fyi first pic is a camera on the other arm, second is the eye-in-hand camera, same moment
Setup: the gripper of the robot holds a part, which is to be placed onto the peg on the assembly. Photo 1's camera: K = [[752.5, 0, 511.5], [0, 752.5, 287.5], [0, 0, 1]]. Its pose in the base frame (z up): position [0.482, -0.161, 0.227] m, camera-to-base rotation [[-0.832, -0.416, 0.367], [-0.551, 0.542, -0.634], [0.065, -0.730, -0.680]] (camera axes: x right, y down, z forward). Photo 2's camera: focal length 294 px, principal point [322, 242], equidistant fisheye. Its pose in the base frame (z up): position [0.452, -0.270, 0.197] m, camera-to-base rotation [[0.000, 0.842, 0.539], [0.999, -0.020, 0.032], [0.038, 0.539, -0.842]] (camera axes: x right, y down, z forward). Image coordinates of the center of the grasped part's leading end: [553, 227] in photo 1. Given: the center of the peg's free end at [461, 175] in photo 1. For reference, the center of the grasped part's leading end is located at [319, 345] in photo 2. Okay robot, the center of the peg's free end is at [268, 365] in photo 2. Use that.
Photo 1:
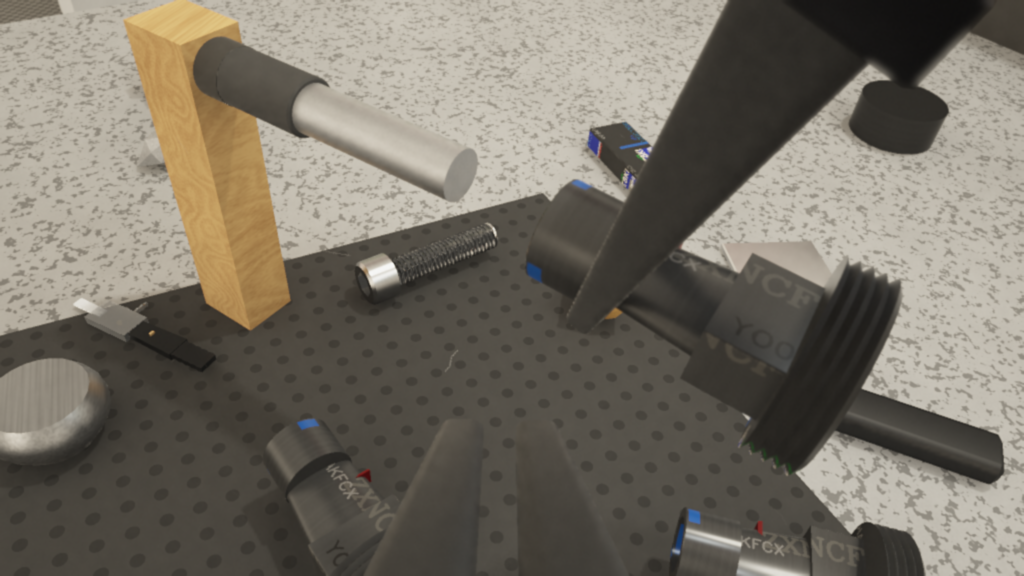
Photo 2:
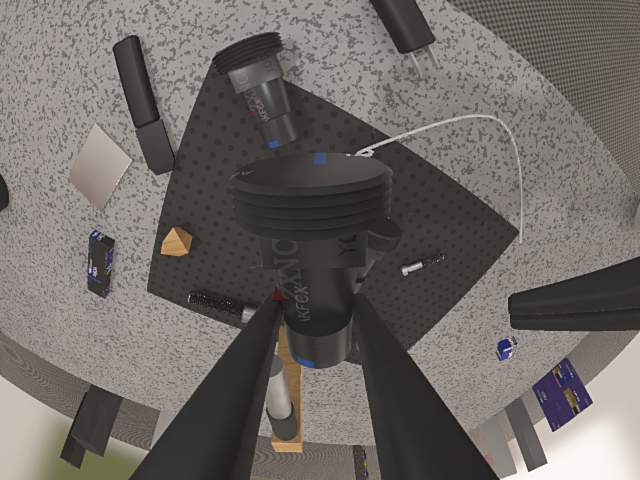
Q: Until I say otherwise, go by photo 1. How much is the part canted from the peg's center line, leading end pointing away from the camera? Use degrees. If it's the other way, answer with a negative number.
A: -5

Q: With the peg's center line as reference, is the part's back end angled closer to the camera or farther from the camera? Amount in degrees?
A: farther, 5°

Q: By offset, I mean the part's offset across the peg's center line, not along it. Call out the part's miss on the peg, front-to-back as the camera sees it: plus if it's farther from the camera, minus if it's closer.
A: -31.2 mm

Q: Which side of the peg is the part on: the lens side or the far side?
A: the lens side

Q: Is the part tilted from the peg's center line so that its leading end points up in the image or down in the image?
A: up

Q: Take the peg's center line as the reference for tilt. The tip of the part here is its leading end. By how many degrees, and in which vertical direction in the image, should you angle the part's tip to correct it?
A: 3° down
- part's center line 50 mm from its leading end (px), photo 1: [786, 349]
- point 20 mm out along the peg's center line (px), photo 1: [525, 204]
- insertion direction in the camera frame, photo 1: [-0.83, -0.42, 0.37]
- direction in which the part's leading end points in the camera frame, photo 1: [-0.84, -0.47, 0.28]
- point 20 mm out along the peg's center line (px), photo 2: [262, 340]
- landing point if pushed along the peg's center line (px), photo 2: [320, 397]
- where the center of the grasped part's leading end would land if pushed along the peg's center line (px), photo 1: [395, 156]

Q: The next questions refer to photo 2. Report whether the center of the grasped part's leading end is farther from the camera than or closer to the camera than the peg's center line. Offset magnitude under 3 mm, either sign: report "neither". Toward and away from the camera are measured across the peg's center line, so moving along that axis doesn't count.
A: closer

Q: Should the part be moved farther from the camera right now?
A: Yes
